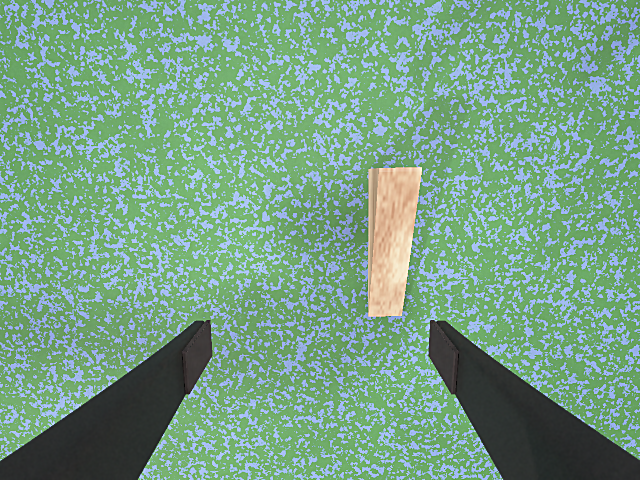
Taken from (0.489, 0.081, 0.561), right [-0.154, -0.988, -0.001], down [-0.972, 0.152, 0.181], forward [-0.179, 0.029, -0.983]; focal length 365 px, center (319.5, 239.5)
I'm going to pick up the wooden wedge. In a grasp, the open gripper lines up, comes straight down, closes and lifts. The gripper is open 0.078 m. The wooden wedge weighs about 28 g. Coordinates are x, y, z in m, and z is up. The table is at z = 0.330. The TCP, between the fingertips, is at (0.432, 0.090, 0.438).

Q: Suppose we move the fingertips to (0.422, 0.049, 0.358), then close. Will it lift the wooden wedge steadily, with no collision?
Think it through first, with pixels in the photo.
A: Open fingertips: (324, 280) and (459, 280)
Their height above the table: 0.028 m
Way in: clear.
Between the pads: nothing. They close 0.010 m short of it.
Answer: No.
